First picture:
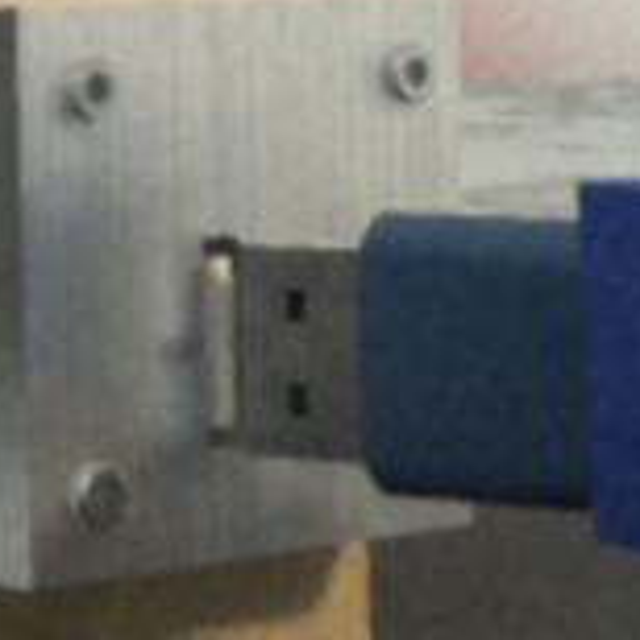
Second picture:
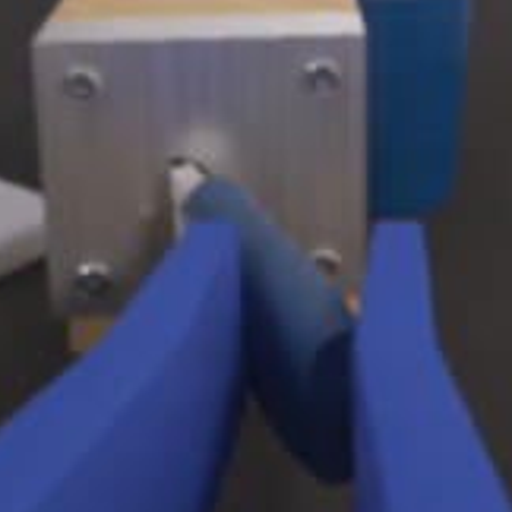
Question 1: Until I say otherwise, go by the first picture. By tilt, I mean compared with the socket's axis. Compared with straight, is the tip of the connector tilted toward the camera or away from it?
The tip is tilted 21° toward the camera.
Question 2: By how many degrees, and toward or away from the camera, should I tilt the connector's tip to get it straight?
21 degrees, away from the camera.
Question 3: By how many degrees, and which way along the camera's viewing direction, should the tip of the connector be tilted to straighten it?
21° away from the camera
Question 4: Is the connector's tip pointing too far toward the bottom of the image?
Yes
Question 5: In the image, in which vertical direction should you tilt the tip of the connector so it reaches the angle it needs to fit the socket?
Up
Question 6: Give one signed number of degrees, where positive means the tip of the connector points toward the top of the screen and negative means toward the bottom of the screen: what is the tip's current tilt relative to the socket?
-3
